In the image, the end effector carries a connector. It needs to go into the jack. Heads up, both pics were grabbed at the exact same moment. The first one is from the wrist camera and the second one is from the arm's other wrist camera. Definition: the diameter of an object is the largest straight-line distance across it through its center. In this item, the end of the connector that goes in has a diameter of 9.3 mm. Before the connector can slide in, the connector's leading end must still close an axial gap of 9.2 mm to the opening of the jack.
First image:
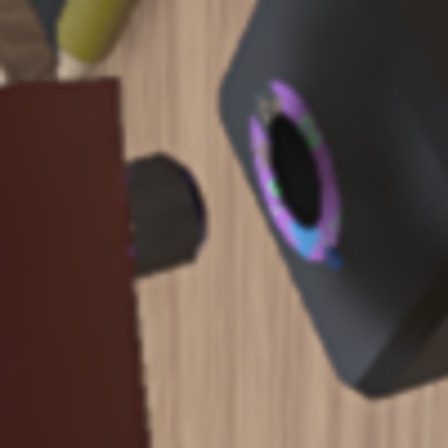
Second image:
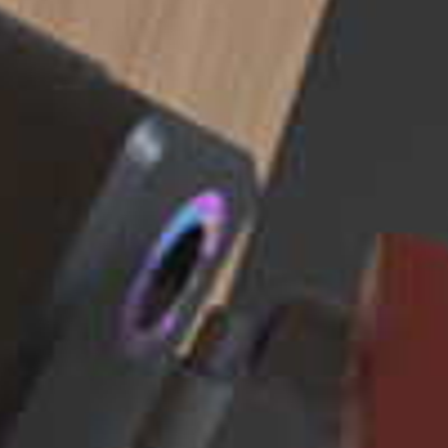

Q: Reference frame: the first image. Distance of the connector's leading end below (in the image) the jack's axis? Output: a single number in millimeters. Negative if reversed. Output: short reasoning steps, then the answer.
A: Leading end at [191, 203], jack at [294, 171]
Gap along the axis ≈ 9.2 mm
Pushed straight in, it lands at [295, 173]
Its miss has a component of 1.4 px down in the image
Scale that way ≈ 12.47 px/mm
Offset = 1.4 / 12.47 = 0.1 mm
Final answer: 0.1
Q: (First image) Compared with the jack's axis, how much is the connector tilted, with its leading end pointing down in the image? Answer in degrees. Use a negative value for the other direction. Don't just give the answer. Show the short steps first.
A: Leading end at [191, 203]
10 mm back along its center line: [74, 237]
If it were straight, that would be at [74, 237]
The difference has a component of 0.3 px up in the image
At about 12.81 px/mm, that's 0.3 / 12.81 = 0.0 mm
Its rear end leans asin(0.0 / 10) = 0° that way
Final answer: 0
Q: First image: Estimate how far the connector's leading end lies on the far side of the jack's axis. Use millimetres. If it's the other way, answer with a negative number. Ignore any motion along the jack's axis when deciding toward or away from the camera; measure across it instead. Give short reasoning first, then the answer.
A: The first image: leading end at [191, 203], jack at [294, 171]
The second image: leading end at [269, 332], jack at [171, 275]
Let g be the gap along the axis, d the offset away from the first image's camera, and s the offset downward in the first image
s ≈ 0.1 mm
In the first image it looks 8.5 mm out along the axis: 0.92 g + 0.38 d = 8.5
In the second image it looks 0.1 mm across the axis (down is positive): -0.96 d - 0.29 s = 0.1
Solving: g = 9.3 mm, d = -0.1 mm
Final answer: -0.1
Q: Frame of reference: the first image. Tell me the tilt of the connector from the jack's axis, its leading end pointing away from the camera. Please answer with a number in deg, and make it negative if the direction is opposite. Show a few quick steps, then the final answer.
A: If it were straight, the connector would be seen about 70° from end-on
It's seen about 70° from end-on
Its rear end leans 70 - 70 = 0°
Final answer: 0
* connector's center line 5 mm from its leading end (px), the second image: [324, 362]
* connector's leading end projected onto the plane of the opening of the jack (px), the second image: [170, 276]
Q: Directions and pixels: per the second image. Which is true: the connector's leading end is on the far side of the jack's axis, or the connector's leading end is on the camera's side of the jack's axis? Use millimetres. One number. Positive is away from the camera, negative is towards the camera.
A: -0.1
